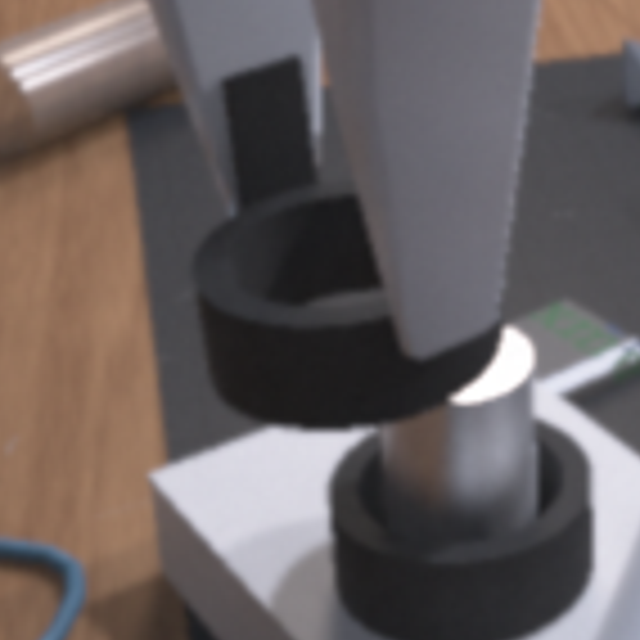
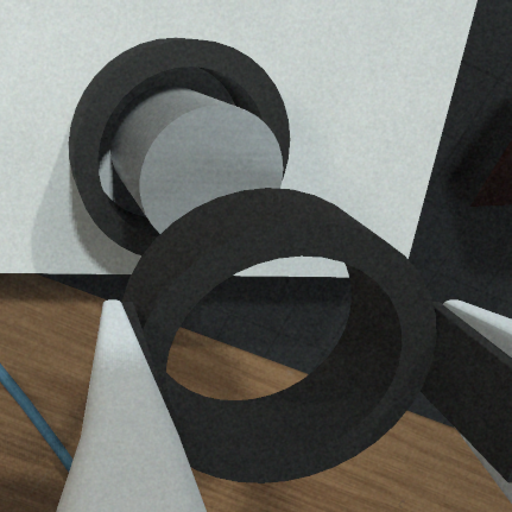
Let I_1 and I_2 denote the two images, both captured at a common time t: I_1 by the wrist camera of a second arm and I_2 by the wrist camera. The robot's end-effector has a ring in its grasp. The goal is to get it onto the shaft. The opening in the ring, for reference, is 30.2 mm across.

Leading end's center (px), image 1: x=358, y=349
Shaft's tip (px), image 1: x=455, y=359
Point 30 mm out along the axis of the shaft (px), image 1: x=446, y=168
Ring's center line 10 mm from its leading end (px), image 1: x=349, y=283
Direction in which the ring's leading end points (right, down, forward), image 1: [0.05, 0.91, 0.40]
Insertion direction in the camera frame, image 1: [0.00, 0.92, 0.39]
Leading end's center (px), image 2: x=248, y=315
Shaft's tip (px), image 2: x=211, y=180
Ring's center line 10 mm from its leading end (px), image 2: x=269, y=346
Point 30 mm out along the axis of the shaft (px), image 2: x=279, y=234
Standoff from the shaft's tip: 10.7 mm
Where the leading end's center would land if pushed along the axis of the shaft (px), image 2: x=228, y=290
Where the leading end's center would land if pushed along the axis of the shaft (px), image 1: x=363, y=418

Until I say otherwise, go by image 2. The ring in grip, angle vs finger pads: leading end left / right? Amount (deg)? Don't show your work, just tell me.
0°

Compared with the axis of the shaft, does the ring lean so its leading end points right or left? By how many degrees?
1° right

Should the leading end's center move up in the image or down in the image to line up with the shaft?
Up

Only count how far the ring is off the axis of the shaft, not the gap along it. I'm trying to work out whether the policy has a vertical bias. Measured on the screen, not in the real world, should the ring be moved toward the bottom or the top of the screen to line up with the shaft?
Top

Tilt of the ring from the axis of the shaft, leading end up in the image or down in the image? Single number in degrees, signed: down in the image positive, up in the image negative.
-3

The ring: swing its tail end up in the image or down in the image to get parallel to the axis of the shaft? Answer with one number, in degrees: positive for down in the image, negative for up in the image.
-3

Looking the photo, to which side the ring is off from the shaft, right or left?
Right

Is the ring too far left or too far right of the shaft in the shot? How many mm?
Right, 4.9 mm
